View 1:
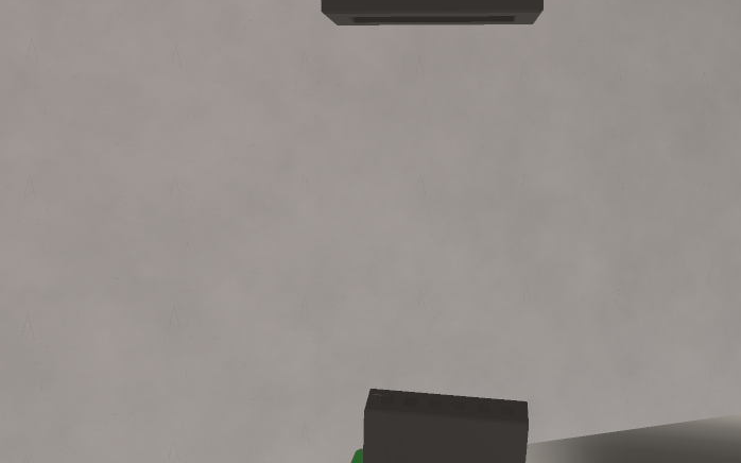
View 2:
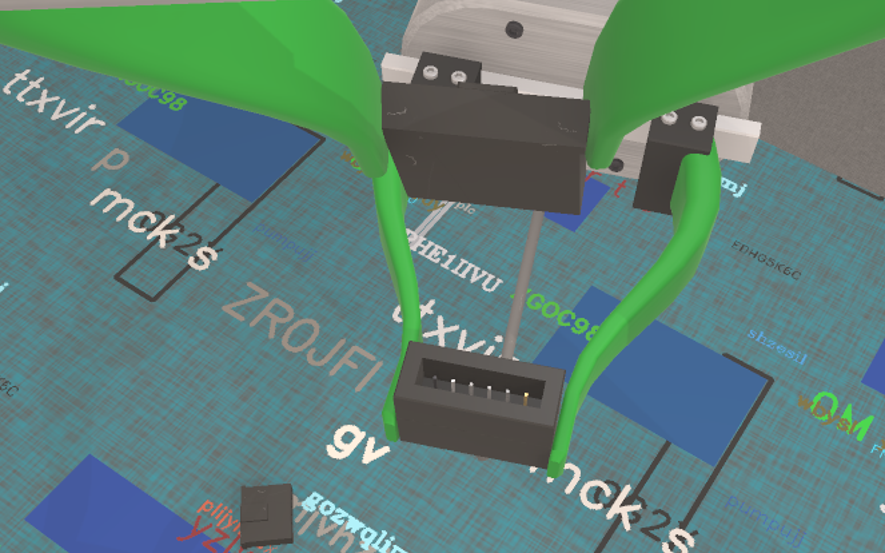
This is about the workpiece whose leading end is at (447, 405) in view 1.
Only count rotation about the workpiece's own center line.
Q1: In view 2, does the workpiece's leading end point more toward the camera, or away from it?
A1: Away

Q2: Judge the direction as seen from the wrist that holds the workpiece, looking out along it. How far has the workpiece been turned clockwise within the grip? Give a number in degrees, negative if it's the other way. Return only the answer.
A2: 11

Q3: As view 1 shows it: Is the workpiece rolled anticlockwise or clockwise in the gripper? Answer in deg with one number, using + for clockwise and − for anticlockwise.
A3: -11
